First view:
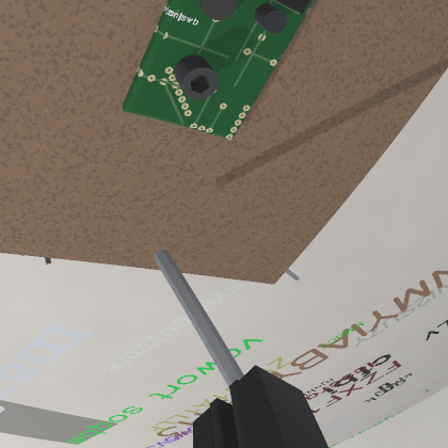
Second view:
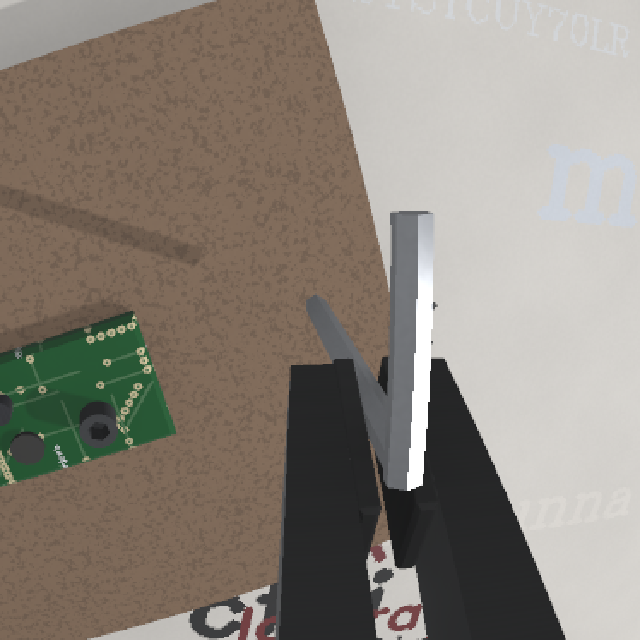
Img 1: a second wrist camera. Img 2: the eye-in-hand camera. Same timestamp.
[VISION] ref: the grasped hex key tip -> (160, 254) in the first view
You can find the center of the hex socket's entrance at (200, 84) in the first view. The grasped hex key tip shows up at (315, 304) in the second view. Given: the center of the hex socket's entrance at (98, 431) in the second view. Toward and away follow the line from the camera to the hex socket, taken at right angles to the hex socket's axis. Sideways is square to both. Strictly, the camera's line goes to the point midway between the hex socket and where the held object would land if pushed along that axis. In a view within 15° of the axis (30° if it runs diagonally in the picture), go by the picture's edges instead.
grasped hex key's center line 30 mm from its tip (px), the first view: (221, 355)
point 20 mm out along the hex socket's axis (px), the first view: (241, 148)
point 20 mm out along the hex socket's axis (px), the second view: (102, 494)
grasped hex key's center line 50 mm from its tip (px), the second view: (376, 413)
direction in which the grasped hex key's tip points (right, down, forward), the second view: [0.08, -0.12, 0.99]
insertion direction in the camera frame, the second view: [-0.09, -0.22, 0.97]
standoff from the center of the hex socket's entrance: 1.4 mm
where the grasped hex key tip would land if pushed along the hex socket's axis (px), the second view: (312, 302)
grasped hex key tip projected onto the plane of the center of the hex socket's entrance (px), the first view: (159, 249)

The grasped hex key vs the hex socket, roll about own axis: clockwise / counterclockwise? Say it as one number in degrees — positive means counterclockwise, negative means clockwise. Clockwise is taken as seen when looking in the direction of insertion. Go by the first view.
-15

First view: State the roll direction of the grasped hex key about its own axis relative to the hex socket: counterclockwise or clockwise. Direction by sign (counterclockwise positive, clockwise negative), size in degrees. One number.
-15

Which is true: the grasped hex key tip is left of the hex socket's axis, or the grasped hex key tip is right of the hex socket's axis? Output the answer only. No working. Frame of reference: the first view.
left

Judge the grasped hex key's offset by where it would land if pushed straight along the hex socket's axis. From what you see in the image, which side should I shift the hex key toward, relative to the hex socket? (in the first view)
The right

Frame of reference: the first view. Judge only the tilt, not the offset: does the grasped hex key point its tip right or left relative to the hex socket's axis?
left

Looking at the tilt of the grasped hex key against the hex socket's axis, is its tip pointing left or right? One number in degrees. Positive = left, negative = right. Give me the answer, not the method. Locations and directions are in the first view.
12

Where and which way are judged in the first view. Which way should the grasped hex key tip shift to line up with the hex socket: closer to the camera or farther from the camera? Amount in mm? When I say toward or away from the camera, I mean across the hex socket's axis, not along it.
closer, 37.5 mm

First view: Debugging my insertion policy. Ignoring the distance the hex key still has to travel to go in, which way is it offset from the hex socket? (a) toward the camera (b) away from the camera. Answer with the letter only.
b

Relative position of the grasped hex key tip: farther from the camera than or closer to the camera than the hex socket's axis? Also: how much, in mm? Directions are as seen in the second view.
closer, 7.6 mm

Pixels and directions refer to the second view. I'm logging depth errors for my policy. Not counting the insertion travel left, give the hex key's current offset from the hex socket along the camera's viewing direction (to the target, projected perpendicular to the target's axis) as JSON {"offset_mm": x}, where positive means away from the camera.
{"offset_mm": -7.6}
